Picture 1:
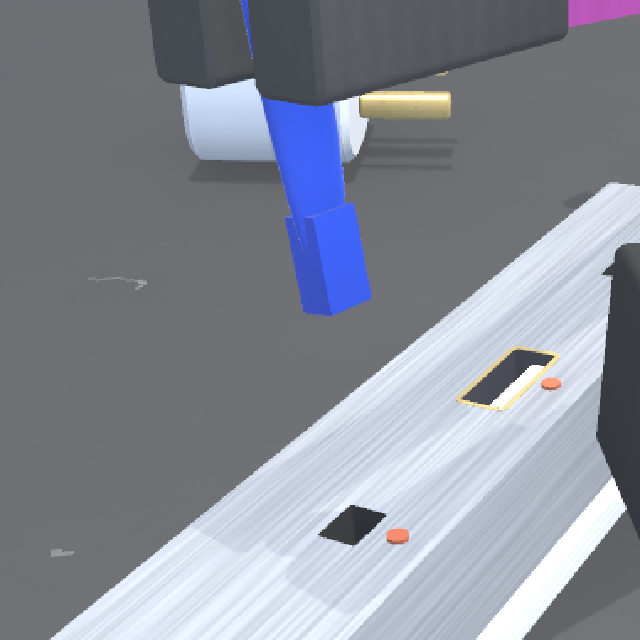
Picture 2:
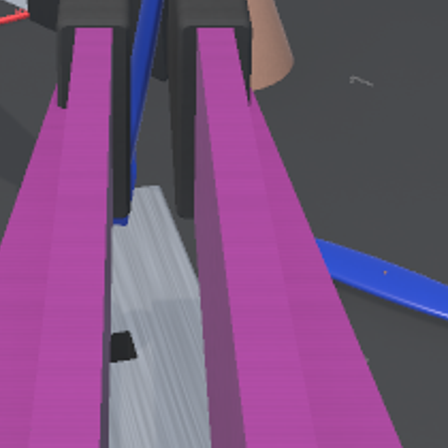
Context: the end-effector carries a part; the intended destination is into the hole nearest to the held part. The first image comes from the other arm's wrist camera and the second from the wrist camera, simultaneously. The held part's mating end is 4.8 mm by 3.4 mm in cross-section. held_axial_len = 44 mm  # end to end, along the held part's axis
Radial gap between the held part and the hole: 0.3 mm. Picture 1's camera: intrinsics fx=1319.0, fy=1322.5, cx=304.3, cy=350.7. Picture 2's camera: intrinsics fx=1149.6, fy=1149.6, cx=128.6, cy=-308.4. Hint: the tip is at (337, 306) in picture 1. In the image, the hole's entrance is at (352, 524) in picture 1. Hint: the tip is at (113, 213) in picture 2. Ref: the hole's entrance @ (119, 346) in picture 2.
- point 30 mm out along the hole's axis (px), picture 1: (311, 210)
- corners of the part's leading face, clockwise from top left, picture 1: (303, 314), (343, 296), (372, 298), (331, 316)
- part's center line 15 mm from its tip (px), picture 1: (303, 126)
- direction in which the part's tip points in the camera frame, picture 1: [0.19, 0.94, 0.27]
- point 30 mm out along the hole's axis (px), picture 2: (115, 148)
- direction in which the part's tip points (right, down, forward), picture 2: [-0.16, 0.96, 0.24]
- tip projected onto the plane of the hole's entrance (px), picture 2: (116, 352)
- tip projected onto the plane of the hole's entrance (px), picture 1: (365, 520)
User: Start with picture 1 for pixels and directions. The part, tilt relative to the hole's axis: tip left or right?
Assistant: right
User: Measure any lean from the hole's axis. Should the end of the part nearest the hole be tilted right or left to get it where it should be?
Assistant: left
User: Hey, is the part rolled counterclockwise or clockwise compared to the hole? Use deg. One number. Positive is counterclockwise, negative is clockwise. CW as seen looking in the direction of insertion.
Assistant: -9
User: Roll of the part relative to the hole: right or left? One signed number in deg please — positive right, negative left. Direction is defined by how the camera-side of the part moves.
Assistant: -9
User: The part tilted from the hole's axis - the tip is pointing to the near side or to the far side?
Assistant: near side
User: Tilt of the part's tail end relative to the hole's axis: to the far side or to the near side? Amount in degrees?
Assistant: far side, 10°
